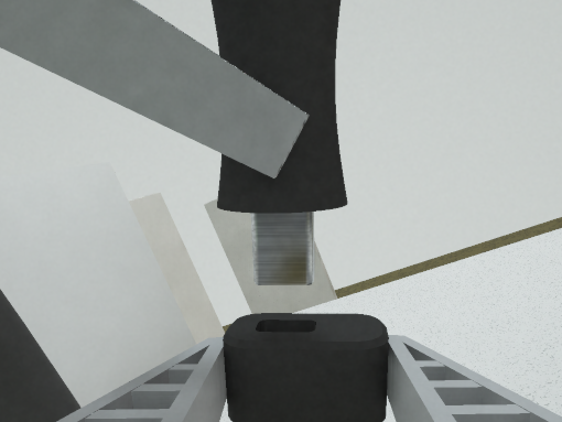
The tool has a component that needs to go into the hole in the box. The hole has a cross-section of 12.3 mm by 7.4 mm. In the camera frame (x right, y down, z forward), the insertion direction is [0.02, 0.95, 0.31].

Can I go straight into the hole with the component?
Yes. It's lined up and straight, so slide it straight in.
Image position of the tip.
[284, 281]
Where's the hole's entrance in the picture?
[286, 325]
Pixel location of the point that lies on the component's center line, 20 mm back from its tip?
[281, 179]
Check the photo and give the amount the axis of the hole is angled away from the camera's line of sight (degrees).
70
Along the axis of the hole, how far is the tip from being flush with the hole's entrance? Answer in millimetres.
9.6 mm
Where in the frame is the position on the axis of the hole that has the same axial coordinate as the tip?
[284, 281]
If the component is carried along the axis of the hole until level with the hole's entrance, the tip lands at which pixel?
[286, 325]
